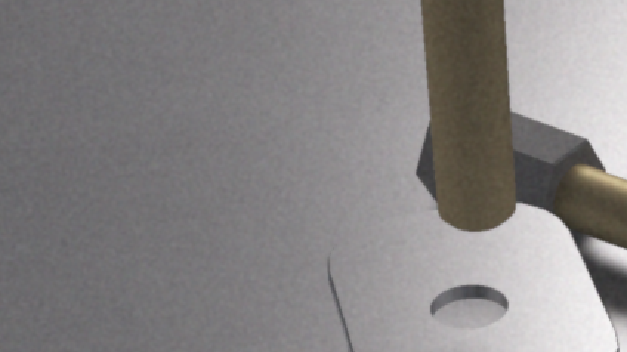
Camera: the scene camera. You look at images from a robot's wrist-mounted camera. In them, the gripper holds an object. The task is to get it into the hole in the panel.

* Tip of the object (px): (477, 215)
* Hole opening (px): (469, 306)
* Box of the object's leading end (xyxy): [447, 199, 507, 232]
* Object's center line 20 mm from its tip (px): (470, 115)
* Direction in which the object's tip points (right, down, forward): [0.04, 0.81, 0.59]
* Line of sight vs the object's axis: 58°
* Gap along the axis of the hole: 18 mm
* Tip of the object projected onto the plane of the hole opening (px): (483, 299)
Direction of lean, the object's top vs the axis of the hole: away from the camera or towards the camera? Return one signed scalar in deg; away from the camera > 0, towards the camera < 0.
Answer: 0
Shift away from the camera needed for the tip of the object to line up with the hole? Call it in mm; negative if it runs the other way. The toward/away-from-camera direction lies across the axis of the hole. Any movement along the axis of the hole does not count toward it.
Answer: -2
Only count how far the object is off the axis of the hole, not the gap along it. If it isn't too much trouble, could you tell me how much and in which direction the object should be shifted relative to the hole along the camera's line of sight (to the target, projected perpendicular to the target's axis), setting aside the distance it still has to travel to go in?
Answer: 2 mm toward the camera
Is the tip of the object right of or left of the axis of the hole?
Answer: Right
